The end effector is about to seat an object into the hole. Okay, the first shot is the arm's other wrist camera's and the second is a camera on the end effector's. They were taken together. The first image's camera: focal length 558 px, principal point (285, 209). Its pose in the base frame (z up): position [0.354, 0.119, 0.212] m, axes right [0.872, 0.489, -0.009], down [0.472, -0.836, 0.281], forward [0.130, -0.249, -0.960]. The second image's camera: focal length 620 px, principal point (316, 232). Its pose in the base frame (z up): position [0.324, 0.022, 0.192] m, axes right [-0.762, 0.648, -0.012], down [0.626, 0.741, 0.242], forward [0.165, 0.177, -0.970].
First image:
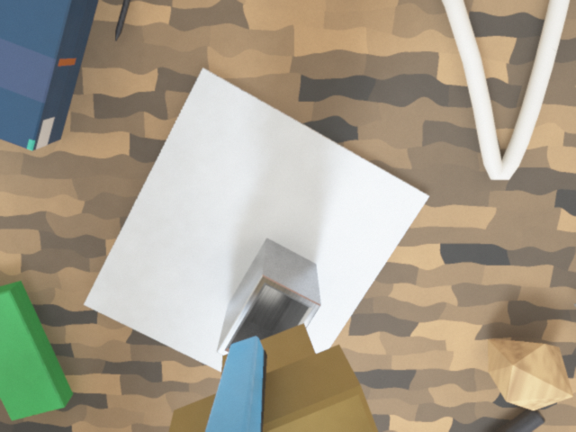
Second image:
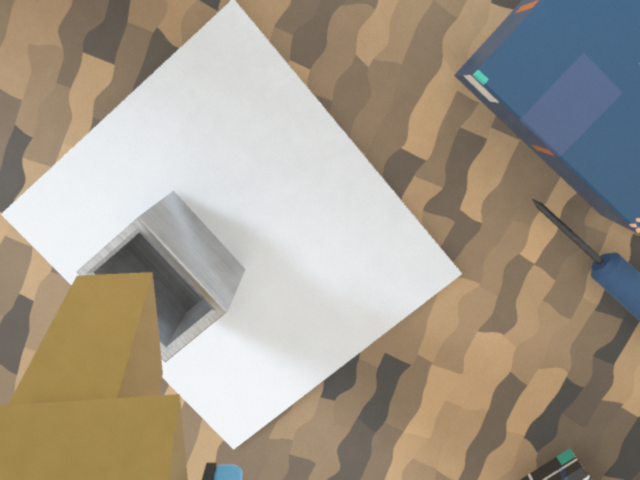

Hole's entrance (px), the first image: (268, 329)
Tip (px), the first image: (272, 362)
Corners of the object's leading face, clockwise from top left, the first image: (222, 355), (304, 322), (322, 370), (241, 402)
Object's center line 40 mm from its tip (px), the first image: (283, 426)
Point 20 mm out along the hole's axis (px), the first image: (265, 360)
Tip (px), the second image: (121, 326)
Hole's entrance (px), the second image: (151, 292)
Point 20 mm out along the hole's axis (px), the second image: (128, 321)
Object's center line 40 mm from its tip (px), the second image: (81, 448)
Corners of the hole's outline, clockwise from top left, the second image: (91, 273), (138, 232), (211, 310), (165, 348)
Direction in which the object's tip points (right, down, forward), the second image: [-0.12, -0.38, 0.92]
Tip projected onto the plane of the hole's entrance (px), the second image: (144, 298)
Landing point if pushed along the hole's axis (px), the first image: (274, 332)
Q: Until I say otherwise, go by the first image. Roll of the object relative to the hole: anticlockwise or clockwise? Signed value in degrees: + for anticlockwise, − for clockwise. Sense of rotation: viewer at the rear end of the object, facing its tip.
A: -40
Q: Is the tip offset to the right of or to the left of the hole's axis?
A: Right
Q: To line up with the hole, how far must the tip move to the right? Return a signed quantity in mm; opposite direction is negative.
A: -2
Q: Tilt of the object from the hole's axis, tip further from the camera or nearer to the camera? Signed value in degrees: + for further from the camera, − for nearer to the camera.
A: 10
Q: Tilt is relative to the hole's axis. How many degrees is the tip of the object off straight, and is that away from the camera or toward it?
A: 10°, away from the camera
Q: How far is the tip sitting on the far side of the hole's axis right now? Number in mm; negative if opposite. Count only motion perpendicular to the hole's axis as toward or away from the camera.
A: 1
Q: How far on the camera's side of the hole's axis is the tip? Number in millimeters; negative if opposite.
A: -1
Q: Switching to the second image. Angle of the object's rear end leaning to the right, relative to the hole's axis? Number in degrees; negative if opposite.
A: 7
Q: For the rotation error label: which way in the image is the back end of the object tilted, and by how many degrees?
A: Right, 7°
